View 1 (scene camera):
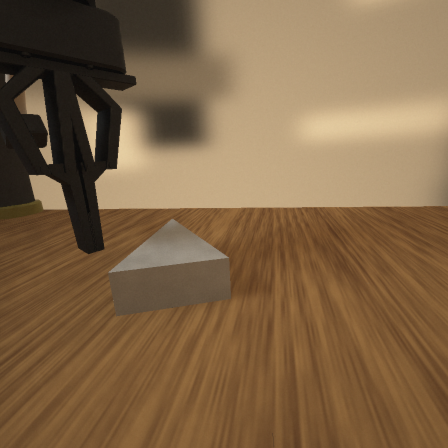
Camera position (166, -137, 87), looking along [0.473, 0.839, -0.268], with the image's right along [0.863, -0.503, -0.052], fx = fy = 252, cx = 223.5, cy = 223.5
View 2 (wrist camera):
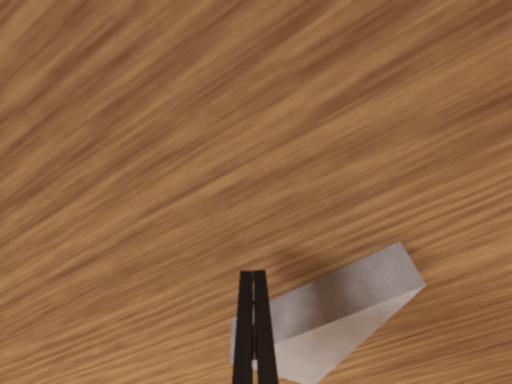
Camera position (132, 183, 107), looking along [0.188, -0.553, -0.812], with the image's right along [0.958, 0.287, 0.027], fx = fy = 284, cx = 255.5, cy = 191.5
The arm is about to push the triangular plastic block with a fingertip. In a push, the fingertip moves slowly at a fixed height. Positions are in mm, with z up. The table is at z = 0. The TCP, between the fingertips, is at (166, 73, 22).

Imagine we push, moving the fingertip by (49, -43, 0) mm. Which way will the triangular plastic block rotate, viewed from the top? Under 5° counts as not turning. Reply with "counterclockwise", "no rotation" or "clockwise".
no rotation

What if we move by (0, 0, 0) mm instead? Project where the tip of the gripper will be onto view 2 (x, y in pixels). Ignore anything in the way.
(253, 284)

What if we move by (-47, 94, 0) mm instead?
(184, 43)

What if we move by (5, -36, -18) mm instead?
(244, 296)
